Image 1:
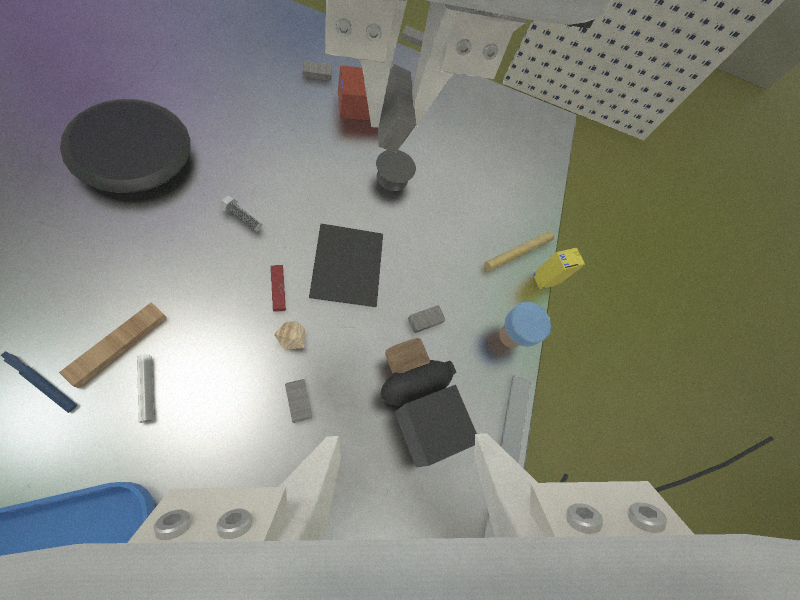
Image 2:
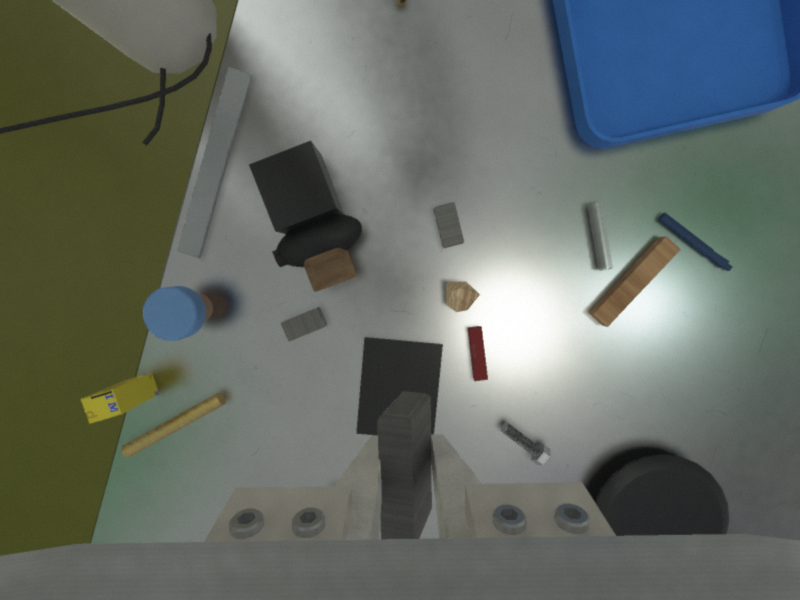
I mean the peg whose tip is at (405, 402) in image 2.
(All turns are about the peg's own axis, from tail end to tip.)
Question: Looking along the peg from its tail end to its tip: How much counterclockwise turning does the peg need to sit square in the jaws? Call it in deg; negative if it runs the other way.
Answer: -18
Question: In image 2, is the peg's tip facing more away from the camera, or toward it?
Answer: Toward
